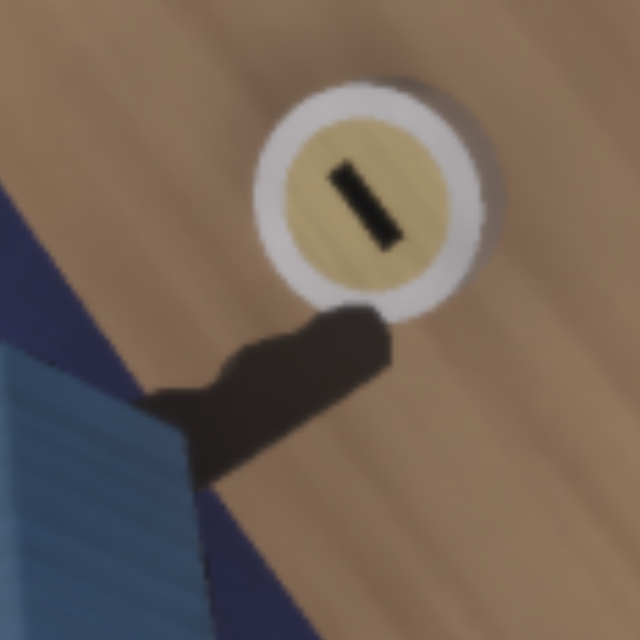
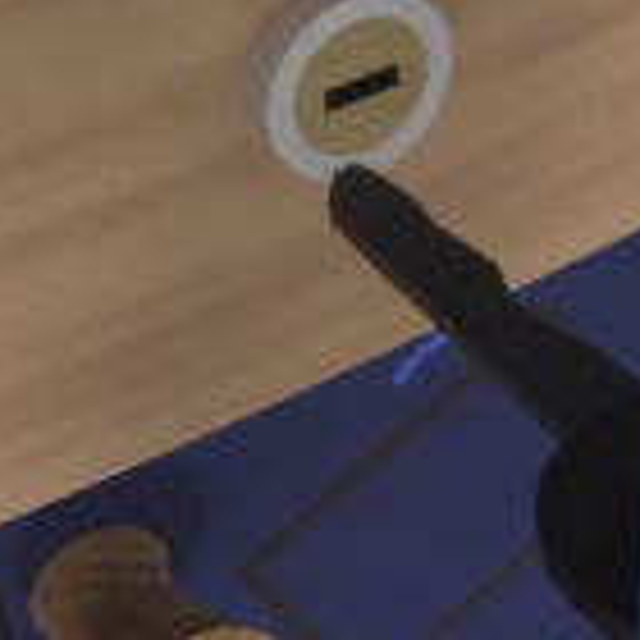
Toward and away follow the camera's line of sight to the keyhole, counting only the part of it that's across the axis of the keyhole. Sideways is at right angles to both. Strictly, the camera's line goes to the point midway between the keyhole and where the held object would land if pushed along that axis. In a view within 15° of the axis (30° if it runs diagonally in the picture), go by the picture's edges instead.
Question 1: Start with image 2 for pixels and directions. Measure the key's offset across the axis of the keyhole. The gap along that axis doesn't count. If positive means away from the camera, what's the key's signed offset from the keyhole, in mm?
-4 mm
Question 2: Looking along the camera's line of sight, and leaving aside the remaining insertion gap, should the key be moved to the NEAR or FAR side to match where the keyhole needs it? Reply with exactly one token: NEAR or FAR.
FAR
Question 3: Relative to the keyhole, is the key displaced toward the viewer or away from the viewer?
Toward the viewer
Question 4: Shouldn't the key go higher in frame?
Yes
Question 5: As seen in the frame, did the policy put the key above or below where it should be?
Below
